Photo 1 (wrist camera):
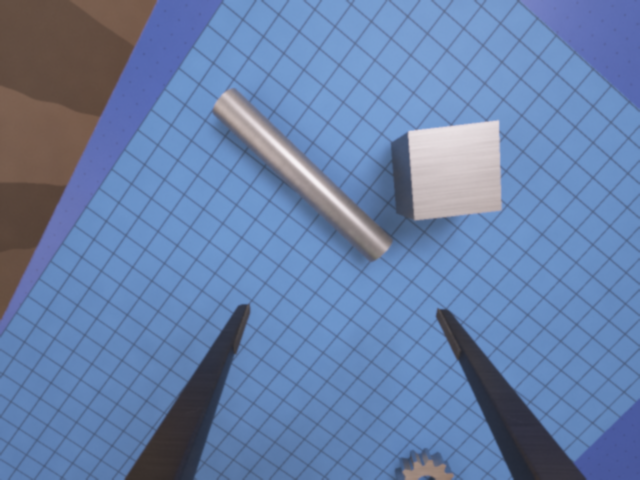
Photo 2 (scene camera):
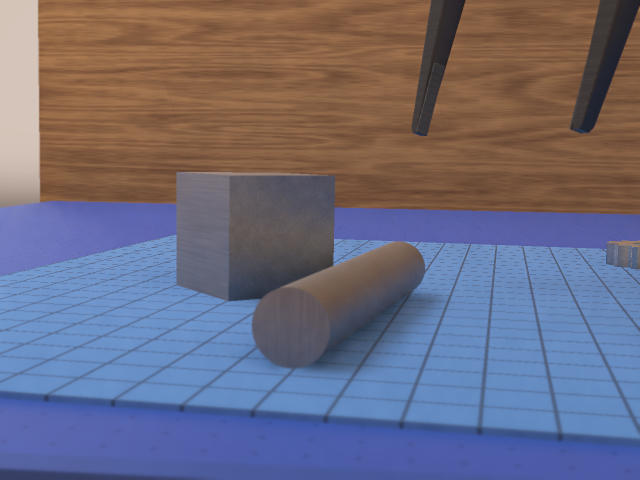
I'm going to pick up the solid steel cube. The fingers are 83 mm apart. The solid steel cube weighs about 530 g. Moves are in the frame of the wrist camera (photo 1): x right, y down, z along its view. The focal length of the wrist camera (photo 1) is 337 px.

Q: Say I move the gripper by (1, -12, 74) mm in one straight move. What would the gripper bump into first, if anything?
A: The table

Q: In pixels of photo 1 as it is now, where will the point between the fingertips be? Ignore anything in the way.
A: (336, 269)

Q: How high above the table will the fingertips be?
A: -19 mm

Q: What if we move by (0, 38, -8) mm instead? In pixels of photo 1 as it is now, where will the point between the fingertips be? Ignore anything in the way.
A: (344, 403)
